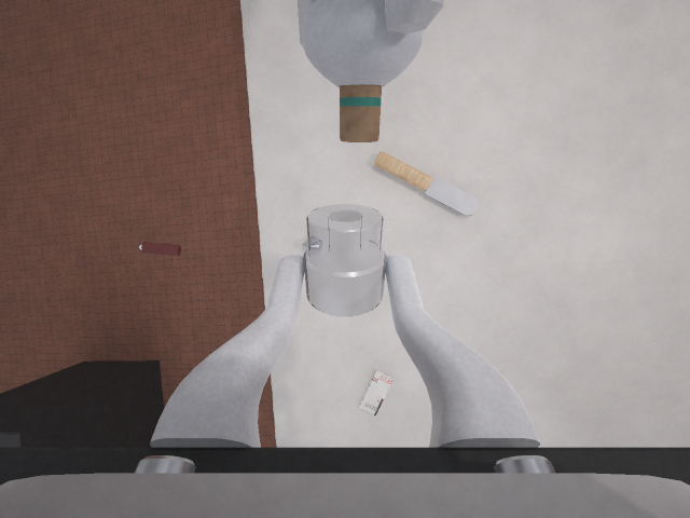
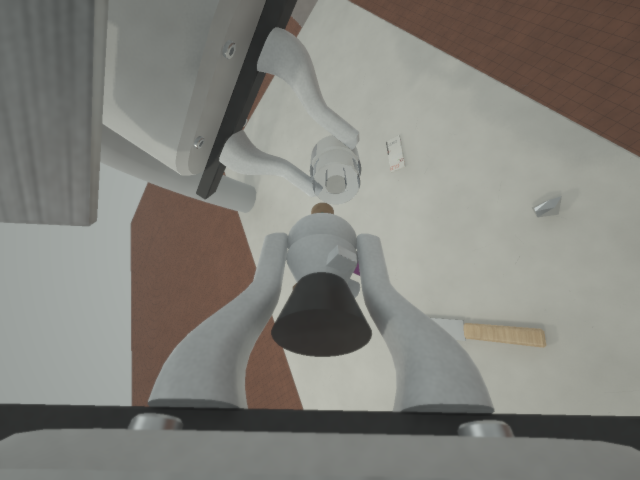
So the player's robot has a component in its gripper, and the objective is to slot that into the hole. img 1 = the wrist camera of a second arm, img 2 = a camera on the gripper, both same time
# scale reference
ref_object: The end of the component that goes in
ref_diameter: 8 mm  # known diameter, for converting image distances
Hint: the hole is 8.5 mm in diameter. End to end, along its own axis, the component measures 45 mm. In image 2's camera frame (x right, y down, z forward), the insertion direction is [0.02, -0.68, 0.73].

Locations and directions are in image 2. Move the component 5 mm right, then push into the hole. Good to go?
Yes. It's already straight, so go ahead.
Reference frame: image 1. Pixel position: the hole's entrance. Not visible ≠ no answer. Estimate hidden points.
(344, 215)
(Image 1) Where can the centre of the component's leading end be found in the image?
(359, 140)
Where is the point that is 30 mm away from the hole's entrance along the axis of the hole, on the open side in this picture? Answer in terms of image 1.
(344, 70)
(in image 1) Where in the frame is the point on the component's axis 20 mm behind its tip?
(362, 11)
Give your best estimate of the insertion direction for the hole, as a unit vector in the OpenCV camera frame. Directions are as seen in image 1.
[0.00, 0.87, 0.49]
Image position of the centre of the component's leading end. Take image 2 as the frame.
(322, 211)
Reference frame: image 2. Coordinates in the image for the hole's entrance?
(336, 185)
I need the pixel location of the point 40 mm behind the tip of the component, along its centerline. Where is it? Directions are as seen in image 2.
(321, 314)
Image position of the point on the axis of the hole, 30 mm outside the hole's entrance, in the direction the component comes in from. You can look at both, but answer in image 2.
(339, 235)
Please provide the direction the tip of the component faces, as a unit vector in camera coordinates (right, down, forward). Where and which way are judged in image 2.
[0.01, -0.68, 0.73]
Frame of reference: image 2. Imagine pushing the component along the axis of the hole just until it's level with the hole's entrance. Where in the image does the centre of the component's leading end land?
(322, 185)
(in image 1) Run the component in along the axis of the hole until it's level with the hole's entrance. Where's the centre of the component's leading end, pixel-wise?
(357, 221)
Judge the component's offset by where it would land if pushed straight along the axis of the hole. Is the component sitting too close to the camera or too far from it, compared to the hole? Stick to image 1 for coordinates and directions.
Too close
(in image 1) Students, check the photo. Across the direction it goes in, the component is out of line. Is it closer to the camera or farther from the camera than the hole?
Closer
